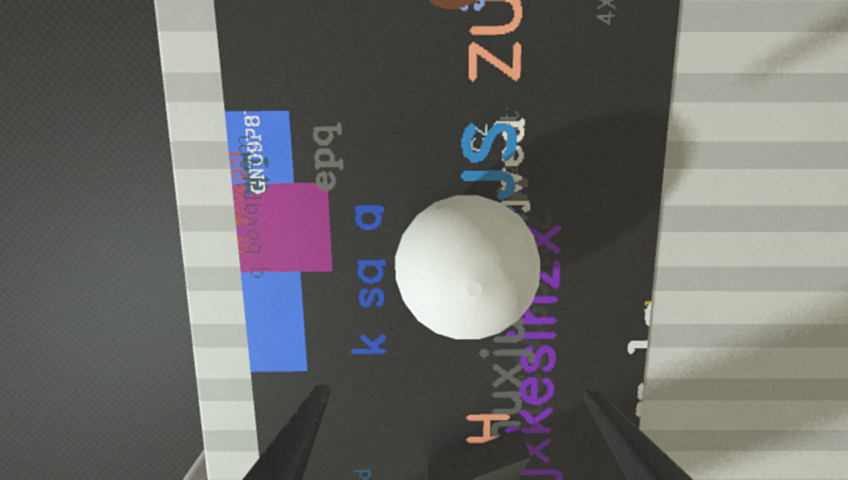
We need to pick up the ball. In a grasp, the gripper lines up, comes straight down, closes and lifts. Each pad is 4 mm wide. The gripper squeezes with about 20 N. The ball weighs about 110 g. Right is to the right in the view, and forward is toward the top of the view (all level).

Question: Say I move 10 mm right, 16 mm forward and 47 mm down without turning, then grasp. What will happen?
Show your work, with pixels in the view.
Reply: Open fingertips: [375, 292] and [573, 297]
Their height above the table: 78 mm
Way in: clear.
Between the pads: nothing. They close 8 mm short of it.
Answer: The fingers miss it, and close on air.

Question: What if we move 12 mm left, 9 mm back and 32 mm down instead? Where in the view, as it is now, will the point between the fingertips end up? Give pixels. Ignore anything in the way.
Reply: [420, 369]

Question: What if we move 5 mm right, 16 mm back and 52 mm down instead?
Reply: [459, 362]
